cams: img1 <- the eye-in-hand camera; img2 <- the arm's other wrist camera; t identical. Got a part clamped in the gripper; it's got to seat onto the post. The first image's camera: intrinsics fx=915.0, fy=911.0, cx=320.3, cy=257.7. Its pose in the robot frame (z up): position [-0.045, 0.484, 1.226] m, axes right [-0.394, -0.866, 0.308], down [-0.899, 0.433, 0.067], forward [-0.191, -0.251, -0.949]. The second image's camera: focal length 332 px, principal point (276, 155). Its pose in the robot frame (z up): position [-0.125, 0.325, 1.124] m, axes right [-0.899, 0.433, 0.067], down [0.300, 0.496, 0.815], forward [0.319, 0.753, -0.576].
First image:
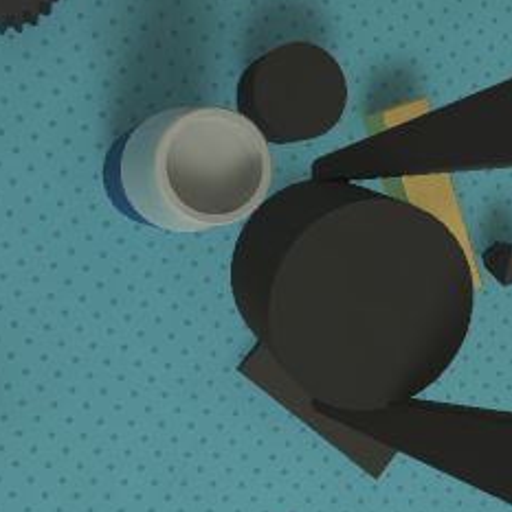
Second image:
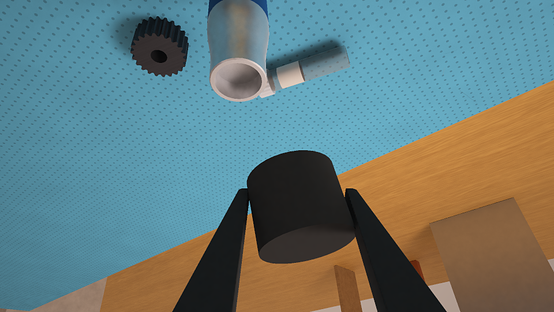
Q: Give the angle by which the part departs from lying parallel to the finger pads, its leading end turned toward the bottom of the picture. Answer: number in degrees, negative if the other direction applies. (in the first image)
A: -11
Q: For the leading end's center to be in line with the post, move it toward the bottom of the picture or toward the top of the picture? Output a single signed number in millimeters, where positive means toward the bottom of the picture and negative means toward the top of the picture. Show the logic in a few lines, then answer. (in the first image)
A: Leading end at (320, 269), post at (215, 166)
Gap along the axis ≈ 69.2 mm
Pushed straight on, it lands at (243, 249)
Its miss has a component of 84.0 px toward the bottom of the picture
Scale that way ≈ 3.66 px/mm
Offset = 84.0 / 3.66 = 23.0 mm
Answer: -23.0
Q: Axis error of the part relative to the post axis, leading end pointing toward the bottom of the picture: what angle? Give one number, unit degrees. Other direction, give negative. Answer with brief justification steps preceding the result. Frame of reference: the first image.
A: Leading end at (320, 269)
30 mm back along its center line: (372, 305)
If it were straight, that would be at (374, 283)
The difference has a component of 22.3 px toward the bottom of the picture
At about 5.75 px/mm, that's 22.3 / 5.75 = 3.9 mm
Its rear end leans asin(3.9 / 30) = 7° that way, so its leading end points toward the top of the picture
Answer: -7
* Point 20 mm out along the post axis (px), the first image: (231, 163)
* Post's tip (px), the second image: (238, 82)
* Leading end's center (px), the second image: (290, 176)
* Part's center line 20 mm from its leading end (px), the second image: (301, 219)
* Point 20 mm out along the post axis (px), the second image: (238, 108)
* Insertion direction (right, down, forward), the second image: [-0.07, -0.81, 0.58]
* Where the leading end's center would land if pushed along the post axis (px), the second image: (278, 68)
